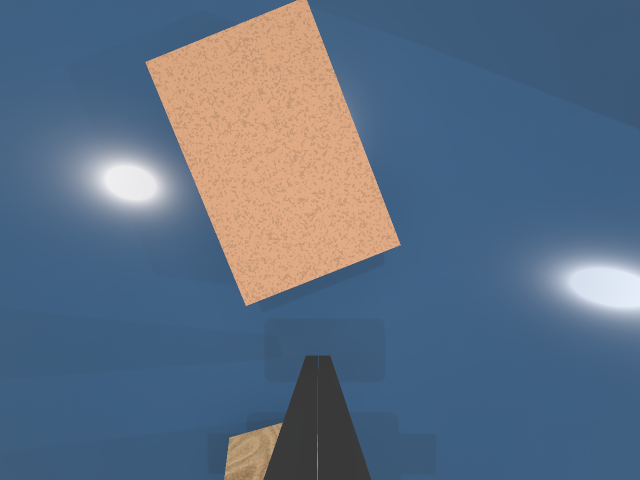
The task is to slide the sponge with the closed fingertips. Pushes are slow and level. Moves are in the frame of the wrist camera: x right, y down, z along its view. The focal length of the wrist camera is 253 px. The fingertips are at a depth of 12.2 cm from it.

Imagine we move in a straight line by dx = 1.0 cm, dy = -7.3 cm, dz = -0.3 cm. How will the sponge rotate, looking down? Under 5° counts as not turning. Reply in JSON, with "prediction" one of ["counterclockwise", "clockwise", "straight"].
{"prediction": "counterclockwise"}

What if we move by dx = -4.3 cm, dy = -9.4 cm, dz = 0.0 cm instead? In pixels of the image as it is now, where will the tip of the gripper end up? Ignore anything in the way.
[228, 169]
